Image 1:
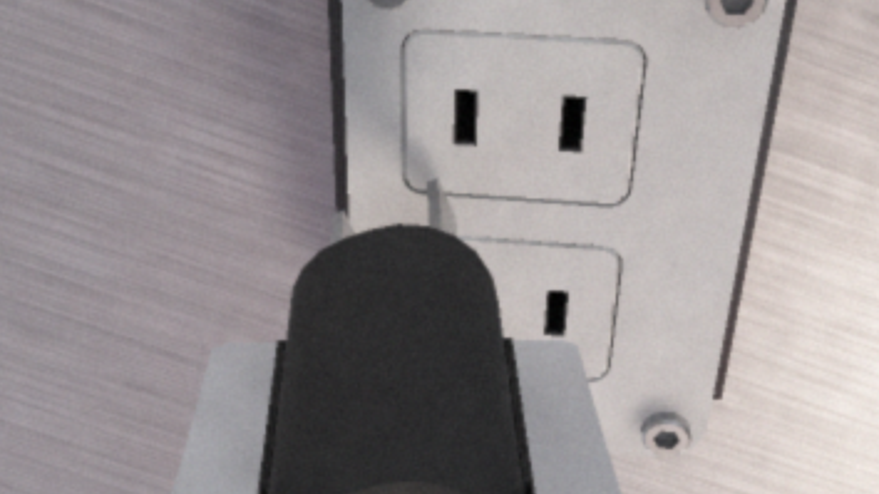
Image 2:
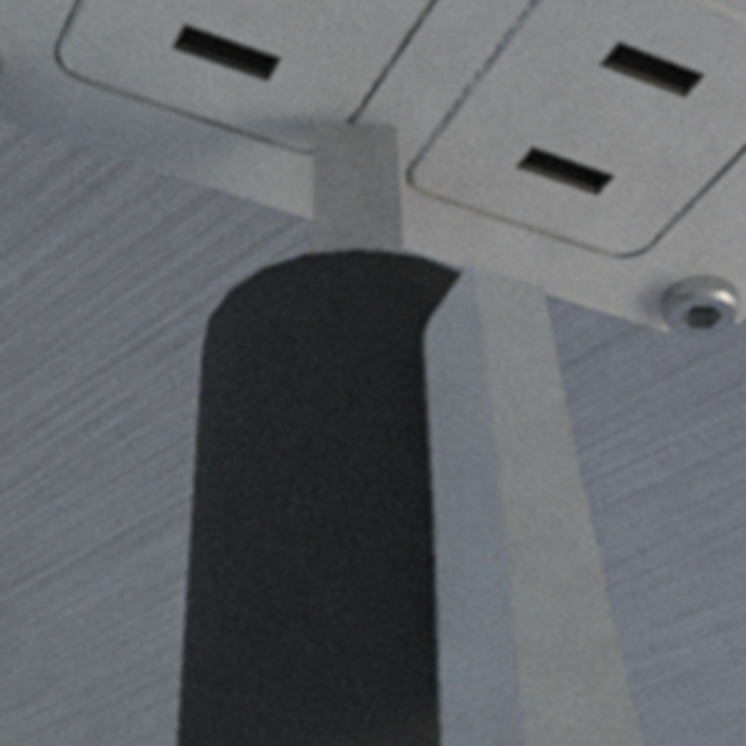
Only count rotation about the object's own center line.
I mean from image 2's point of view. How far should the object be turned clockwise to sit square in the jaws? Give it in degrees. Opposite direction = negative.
22
